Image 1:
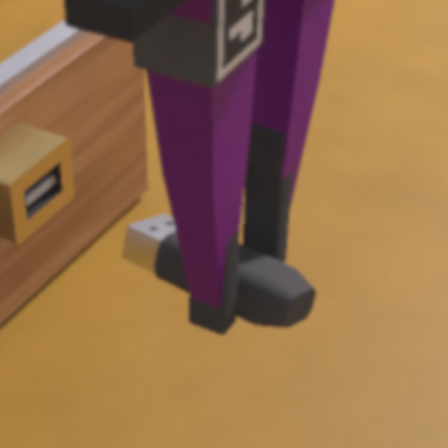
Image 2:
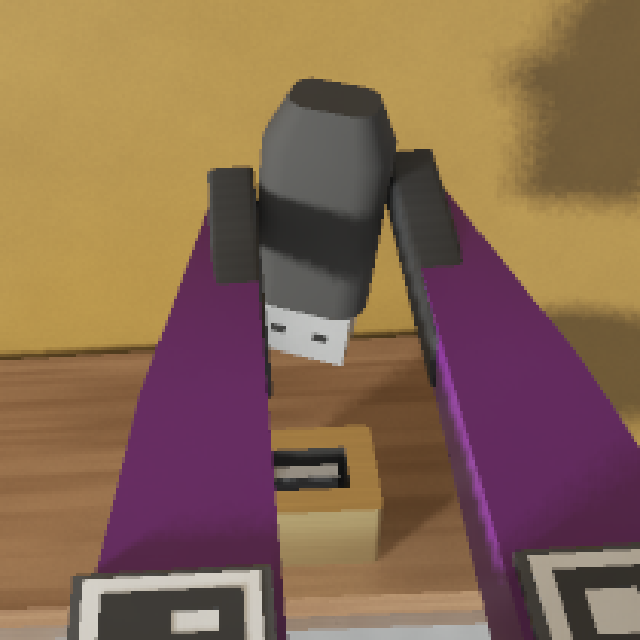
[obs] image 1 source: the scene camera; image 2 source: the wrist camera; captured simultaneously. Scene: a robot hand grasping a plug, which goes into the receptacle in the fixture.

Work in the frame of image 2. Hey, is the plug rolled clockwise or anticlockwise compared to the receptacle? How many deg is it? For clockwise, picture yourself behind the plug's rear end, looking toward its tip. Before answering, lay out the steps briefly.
Across its tip, its midline runs from (257, 327) to (347, 349)
Matched to the receptacle, that would run from (255, 337) to (348, 339)
So it's rolled about 18° clockwise
Answer: 18 degrees clockwise
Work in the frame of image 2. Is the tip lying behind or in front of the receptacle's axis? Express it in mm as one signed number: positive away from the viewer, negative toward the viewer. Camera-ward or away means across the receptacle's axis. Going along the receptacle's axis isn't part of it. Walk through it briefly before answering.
Image 2: tip at (302, 338), receptacle at (304, 468)
Image 1: tip at (142, 235), receptacle at (43, 191)
Let g be the gap along the axis, d the offset away from image 2's camera, and s the offset to the right in image 2
s ≈ -0.1 mm
In image 2 it looks 18.7 mm out along the axis: 0.62 g + 0.78 d = 18.7
In image 1 it looks 1.9 mm across the axis (down is positive): 0.8 d + 0.6 s = 1.9
Solving: g = 27.1 mm, d = 2.4 mm
Answer: 2.4
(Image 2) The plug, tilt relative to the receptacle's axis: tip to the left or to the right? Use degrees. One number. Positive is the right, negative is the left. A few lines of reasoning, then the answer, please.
Tip at (302, 338)
30 mm back along its center line: (325, 168)
If it were straight, that would be at (299, 170)
The difference has a component of 25.8 px to the right
At about 7.93 px/mm, that's 25.8 / 7.93 = 3.3 mm
Its rear end leans asin(3.3 / 30) = 6° that way, so its tip points to the left
Answer: -6
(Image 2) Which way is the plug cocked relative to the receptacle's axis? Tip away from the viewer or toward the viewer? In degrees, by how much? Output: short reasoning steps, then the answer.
Tip at (302, 338)
30 mm back along its center line: (325, 168)
If it were straight, that would be at (299, 170)
The difference has a component of 2.5 px away from the viewer
At about 4.62 px/mm, that's 2.5 / 4.62 = 0.5 mm
Its rear end leans asin(0.5 / 30) = 1° that way, so its tip points toward the viewer
Answer: 1 degree toward
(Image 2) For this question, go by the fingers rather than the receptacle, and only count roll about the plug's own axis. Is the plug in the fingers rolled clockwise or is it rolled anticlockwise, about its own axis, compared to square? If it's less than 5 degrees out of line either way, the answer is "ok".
clockwise
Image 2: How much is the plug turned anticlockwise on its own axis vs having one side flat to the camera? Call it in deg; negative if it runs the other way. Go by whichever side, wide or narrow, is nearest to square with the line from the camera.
-8
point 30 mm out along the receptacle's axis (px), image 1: (154, 229)
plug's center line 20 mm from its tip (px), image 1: (217, 269)
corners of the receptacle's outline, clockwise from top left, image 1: (23, 191), (60, 161), (62, 190), (27, 220)
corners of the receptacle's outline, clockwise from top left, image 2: (259, 451), (345, 446), (351, 487), (262, 491)
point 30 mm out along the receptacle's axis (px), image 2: (302, 334)
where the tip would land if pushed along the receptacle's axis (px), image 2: (303, 456)
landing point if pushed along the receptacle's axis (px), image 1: (44, 200)
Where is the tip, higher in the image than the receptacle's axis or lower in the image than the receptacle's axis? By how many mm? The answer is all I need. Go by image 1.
1.9 mm lower
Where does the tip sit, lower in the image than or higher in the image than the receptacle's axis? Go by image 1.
lower
